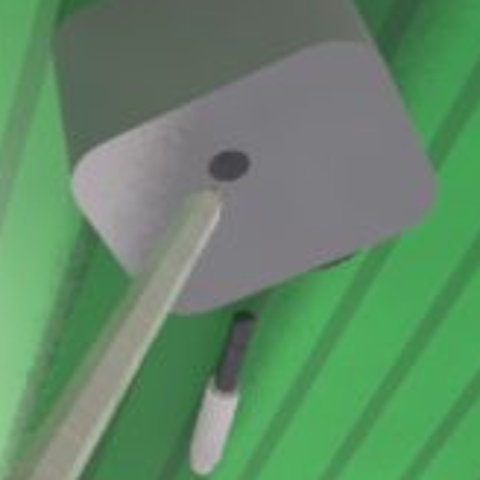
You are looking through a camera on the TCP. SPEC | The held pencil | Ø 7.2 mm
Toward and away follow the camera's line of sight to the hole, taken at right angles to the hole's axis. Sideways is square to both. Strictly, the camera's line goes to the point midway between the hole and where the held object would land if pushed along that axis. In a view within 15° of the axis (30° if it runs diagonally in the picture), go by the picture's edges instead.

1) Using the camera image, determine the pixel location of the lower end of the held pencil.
(214, 188)

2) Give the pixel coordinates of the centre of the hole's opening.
(229, 166)

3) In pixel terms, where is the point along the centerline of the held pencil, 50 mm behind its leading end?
(154, 290)

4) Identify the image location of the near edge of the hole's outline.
(224, 151)

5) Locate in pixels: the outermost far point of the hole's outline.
(233, 180)

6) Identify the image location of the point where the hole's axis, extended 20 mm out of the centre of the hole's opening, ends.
(250, 235)

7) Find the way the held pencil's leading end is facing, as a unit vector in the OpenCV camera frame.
[0.40, -0.34, 0.85]

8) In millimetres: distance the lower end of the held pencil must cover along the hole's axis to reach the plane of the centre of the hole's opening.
3.3 mm

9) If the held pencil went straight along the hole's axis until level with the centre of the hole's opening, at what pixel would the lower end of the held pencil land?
(211, 177)

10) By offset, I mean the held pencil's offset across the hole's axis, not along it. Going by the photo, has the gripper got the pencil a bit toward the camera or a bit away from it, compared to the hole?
A bit away from the camera, 1.7 mm.

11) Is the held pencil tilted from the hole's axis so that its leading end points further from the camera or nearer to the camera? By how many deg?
Further, 27°

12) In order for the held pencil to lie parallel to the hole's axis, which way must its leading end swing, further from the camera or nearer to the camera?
Nearer

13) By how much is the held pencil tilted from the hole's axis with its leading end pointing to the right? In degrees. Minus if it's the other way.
16

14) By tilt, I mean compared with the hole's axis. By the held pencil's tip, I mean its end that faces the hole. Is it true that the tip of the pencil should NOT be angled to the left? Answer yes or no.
no
